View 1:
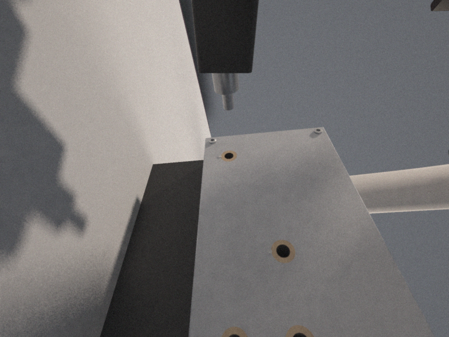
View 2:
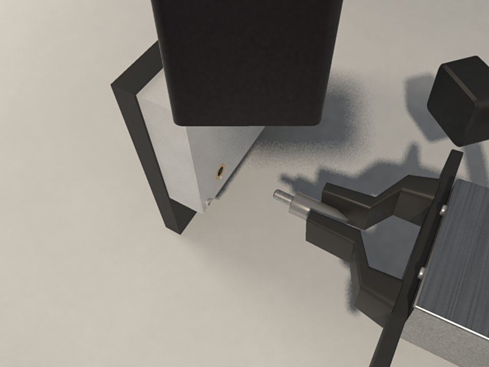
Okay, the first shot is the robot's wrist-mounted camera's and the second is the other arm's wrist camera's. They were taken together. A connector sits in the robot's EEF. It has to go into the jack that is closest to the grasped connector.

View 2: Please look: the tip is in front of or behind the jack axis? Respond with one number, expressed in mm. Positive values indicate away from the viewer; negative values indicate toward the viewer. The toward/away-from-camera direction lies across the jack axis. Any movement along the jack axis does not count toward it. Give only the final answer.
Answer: -3
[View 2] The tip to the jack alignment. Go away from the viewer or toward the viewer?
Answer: away
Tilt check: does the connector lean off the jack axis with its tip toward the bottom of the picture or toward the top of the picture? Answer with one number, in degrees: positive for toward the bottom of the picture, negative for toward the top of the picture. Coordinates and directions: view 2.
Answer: 0
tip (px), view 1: [228, 108]
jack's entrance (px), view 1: [228, 155]
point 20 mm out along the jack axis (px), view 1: [225, 130]
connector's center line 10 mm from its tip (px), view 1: [226, 90]
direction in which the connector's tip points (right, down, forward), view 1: [0.11, 0.68, 0.73]
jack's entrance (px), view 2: [220, 171]
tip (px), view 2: [274, 193]
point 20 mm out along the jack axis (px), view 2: [251, 186]
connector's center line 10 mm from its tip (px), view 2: [291, 201]
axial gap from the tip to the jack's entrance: 34 mm
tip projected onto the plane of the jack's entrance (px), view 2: [220, 167]
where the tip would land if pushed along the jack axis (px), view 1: [234, 155]
